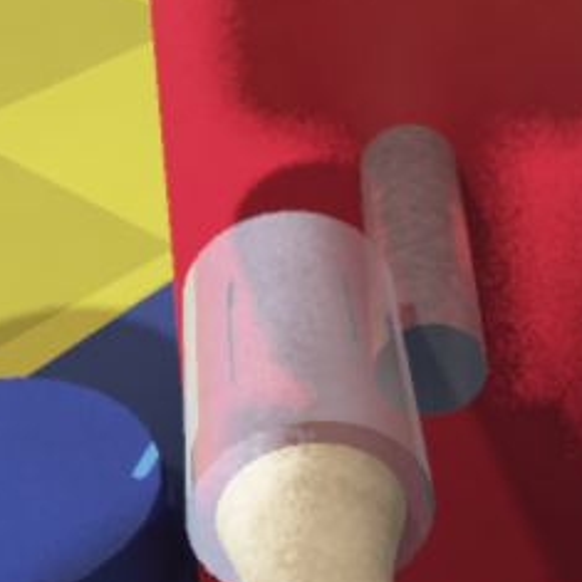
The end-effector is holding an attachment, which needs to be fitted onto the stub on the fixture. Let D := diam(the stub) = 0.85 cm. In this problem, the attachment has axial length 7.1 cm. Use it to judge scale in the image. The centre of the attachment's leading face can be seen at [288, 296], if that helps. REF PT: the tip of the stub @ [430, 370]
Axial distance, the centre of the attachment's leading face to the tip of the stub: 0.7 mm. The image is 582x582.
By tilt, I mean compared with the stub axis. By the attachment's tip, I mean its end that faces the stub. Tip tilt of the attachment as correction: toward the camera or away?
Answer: As correction, the tip should be tilted 2° away from the camera.
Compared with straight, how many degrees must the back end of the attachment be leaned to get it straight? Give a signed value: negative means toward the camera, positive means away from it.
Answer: -2°
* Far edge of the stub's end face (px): [431, 415]
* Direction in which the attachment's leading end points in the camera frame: [-0.13, -0.53, 0.84]
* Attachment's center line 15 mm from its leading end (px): [303, 437]
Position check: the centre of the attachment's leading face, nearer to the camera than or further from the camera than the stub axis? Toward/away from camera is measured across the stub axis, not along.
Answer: Nearer
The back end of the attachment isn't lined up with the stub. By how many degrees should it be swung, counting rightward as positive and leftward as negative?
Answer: -4°
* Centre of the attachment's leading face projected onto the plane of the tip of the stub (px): [288, 290]
